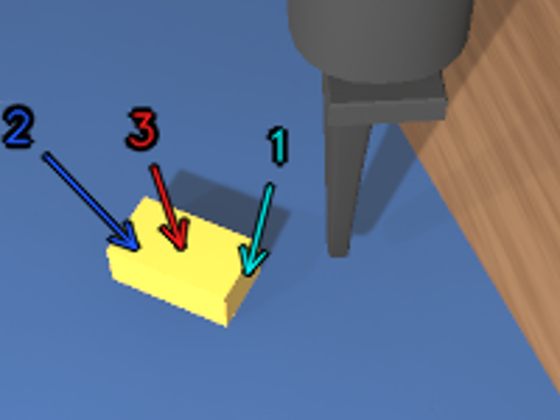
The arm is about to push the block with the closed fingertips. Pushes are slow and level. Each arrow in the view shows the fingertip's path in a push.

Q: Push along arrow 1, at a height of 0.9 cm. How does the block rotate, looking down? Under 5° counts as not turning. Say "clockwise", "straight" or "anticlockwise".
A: clockwise
